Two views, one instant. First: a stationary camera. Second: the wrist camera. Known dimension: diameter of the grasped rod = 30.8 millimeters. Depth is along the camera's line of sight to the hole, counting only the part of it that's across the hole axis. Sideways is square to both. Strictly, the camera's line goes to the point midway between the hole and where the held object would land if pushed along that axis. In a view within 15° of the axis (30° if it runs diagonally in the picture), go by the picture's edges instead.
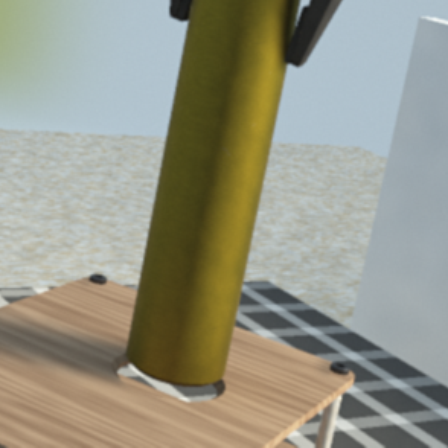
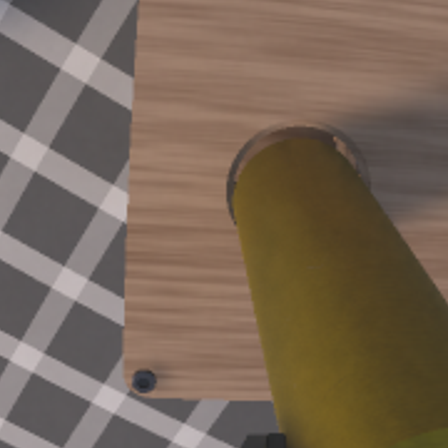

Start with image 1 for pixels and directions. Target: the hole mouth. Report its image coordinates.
(168,375)

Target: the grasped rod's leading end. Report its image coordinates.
(174,367)

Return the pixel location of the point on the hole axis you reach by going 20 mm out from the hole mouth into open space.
(180,313)

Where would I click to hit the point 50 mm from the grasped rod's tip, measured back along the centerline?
(204,212)

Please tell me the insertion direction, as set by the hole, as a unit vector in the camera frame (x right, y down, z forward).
[-0.17, 0.97, 0.17]

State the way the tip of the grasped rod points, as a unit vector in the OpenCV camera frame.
[-0.17, 0.97, 0.17]

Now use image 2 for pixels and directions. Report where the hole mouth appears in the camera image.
(299,190)

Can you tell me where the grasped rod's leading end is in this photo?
(296,198)

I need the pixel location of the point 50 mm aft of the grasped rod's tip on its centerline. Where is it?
(333,284)

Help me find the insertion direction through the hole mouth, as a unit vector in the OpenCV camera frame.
[-0.14, -0.32, 0.94]

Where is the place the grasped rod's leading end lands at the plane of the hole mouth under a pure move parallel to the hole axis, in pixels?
(295,194)

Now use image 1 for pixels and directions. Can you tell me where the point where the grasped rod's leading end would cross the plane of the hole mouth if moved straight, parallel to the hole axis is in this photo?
(172,375)

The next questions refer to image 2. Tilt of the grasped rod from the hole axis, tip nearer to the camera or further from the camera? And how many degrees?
further, 0.2°
